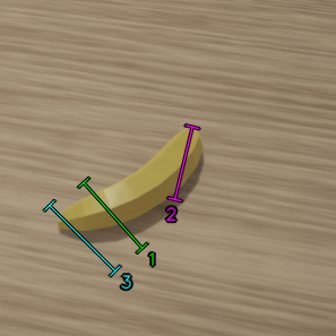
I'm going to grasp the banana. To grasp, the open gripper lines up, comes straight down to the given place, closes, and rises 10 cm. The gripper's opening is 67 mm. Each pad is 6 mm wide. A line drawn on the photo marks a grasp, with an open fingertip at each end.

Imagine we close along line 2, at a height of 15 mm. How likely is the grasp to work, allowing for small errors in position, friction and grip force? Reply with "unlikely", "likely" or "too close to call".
unlikely
